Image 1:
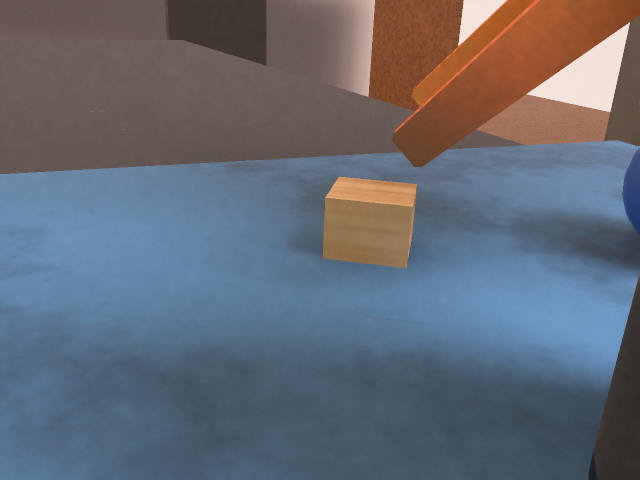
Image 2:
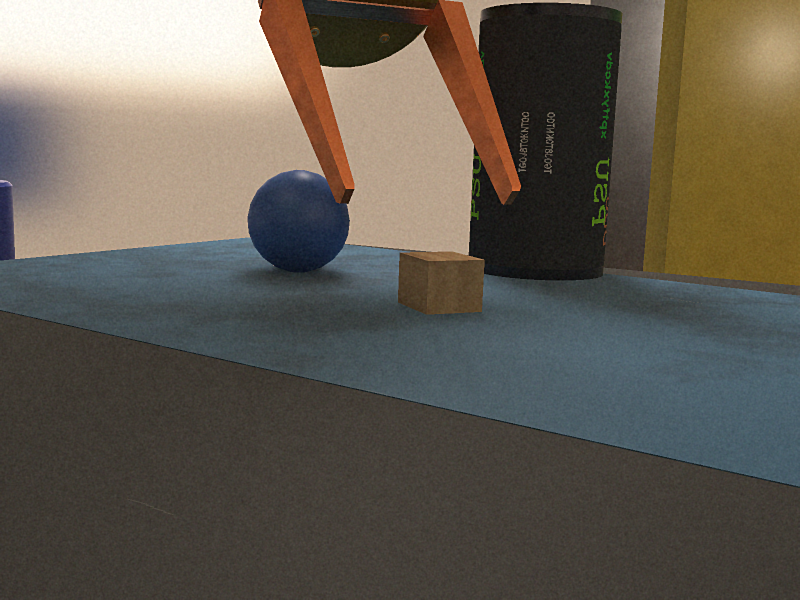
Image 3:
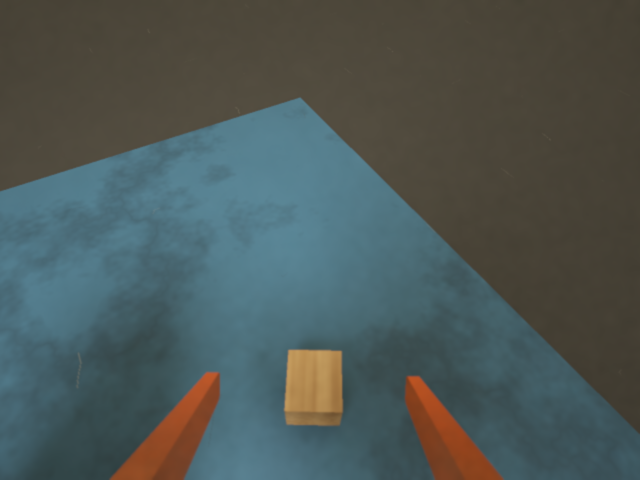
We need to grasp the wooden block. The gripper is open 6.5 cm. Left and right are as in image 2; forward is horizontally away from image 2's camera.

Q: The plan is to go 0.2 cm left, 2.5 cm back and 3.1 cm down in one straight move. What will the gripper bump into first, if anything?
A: Nothing
